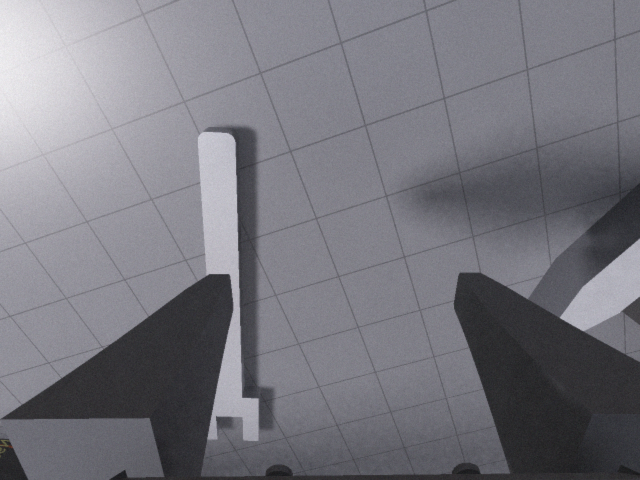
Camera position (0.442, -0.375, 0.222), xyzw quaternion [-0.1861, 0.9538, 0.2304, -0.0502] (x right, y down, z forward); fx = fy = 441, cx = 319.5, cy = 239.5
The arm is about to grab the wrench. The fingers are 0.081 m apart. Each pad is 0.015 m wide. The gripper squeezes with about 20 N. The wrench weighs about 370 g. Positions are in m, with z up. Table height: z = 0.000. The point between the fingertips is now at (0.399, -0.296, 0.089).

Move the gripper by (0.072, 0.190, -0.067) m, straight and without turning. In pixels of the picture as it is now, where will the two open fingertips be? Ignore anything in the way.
(55, 426) and (180, 425)

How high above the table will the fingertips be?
0.022 m

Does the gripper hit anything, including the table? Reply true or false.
false

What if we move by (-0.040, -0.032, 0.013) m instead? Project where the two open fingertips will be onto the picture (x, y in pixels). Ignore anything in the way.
(373, 275) and (624, 274)

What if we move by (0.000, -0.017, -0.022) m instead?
(254, 225) and (462, 224)

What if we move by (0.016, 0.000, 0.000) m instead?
(189, 276) and (417, 275)

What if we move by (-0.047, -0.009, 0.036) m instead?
(371, 382) and (639, 380)

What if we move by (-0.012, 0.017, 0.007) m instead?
(246, 347) and (466, 346)

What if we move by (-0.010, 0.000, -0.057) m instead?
(271, 230) and (439, 229)

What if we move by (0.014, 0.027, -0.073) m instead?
(214, 243) and (367, 242)
